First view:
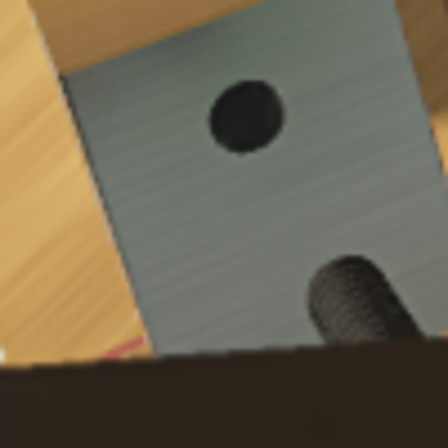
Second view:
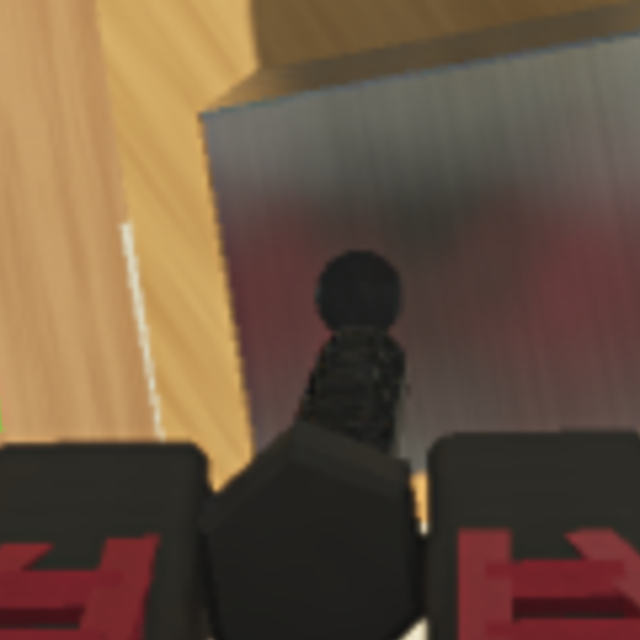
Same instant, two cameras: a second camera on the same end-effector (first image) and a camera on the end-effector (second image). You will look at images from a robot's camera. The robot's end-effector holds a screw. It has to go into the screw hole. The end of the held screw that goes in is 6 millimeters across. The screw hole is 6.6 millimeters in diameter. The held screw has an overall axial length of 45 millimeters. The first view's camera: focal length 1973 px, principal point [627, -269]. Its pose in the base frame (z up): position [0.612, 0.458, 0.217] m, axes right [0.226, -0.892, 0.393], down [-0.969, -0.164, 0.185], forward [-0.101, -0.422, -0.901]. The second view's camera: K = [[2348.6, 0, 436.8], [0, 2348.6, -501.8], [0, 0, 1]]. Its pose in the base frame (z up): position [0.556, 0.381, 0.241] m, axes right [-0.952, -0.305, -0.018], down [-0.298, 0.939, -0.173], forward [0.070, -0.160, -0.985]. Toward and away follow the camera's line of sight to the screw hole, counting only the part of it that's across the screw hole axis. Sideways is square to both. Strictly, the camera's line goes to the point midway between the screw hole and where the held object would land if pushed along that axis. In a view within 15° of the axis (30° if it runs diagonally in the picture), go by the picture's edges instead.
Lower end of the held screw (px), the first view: [344, 291]
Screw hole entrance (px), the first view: [247, 116]
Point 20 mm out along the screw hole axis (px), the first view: [305, 212]
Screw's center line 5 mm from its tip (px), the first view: [363, 323]
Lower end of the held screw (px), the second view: [361, 372]
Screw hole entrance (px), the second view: [359, 296]
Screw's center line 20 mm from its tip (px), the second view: [343, 445]
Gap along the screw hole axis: 30.4 mm
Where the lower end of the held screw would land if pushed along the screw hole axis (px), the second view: [382, 293]
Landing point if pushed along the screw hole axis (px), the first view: [251, 134]
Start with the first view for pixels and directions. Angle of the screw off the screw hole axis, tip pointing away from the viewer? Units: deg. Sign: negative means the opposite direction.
0.0
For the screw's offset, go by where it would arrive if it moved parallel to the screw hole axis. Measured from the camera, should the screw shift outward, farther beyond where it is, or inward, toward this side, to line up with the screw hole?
Inward
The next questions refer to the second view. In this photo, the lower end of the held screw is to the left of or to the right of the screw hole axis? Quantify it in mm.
1.7 mm right
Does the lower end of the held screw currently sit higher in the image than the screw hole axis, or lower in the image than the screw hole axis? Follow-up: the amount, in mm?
0.2 mm higher
